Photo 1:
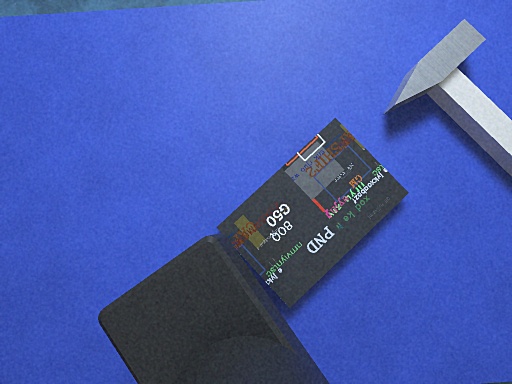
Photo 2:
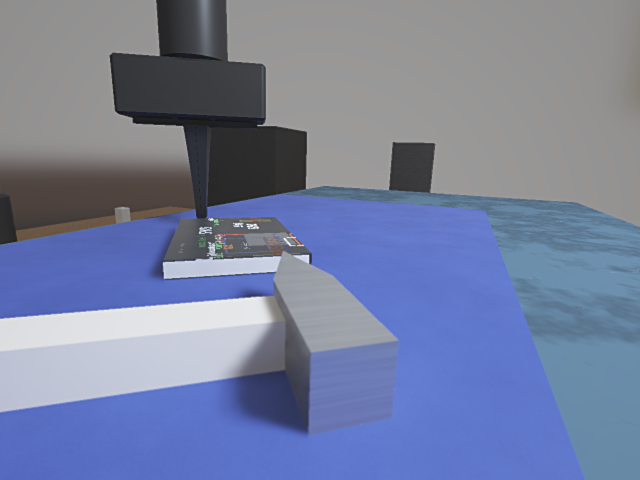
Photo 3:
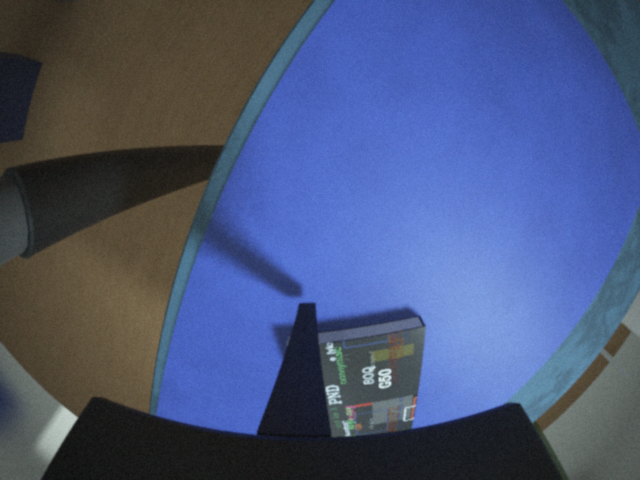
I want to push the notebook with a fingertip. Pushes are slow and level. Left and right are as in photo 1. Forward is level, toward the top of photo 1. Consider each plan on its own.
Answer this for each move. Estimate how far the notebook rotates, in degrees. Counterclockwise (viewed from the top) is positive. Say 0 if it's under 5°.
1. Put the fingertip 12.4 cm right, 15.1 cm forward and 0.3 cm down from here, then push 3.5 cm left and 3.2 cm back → 0
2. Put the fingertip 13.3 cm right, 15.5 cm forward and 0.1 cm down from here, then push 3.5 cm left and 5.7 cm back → -11
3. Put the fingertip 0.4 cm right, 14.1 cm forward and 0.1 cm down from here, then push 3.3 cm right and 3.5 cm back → 0
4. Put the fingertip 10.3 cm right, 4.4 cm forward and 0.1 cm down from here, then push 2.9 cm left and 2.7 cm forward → 0
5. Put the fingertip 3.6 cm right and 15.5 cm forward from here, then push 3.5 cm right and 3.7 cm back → -20
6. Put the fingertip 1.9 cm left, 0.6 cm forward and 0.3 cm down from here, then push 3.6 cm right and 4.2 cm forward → 0
